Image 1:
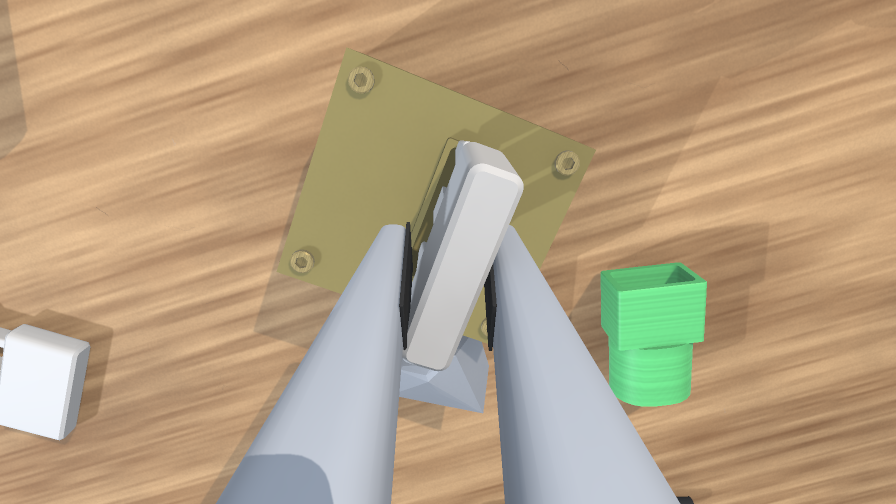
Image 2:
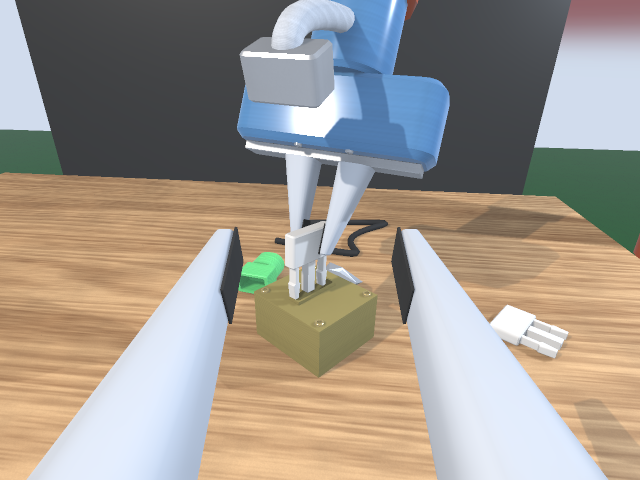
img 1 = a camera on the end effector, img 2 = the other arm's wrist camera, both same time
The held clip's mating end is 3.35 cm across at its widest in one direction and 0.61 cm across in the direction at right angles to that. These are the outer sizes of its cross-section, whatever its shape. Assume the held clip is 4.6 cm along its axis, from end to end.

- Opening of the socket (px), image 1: [440, 216]
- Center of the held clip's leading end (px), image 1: [449, 202]
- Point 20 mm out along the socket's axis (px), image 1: [441, 240]
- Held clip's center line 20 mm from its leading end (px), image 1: [452, 227]
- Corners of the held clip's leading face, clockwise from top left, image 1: [459, 139], [483, 148], [441, 260], [418, 252]
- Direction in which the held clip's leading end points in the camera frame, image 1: [-0.03, -0.36, 0.93]
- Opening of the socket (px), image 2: [313, 289]
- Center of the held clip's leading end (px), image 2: [307, 290]
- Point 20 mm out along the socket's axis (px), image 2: [313, 263]
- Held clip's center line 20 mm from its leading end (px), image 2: [308, 264]
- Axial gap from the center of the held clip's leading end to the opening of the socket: 0.8 mm
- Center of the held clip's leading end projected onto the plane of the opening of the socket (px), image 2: [307, 290]
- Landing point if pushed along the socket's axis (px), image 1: [449, 201]
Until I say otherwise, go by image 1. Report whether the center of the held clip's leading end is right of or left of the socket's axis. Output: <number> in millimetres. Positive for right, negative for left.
+2.4
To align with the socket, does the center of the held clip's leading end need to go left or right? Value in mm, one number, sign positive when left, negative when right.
+2.4
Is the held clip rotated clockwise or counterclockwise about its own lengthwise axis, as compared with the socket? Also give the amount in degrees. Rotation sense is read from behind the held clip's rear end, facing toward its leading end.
1.6° counterclockwise
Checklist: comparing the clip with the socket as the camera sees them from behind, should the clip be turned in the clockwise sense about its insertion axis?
Yes
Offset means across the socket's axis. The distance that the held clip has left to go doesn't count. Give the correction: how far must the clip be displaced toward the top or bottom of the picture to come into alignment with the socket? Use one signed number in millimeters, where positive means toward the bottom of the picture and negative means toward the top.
+3.8 mm
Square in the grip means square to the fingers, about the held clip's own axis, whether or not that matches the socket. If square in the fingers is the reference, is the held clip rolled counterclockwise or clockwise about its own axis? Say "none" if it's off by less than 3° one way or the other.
Clockwise
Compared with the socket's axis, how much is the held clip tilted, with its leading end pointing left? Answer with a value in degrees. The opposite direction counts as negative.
-0.1
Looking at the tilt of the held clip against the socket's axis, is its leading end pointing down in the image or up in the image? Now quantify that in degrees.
2.6° up
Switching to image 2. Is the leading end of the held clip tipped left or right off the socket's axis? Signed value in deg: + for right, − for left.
-1.1
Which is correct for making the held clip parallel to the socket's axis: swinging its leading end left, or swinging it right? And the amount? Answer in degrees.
1.1° right
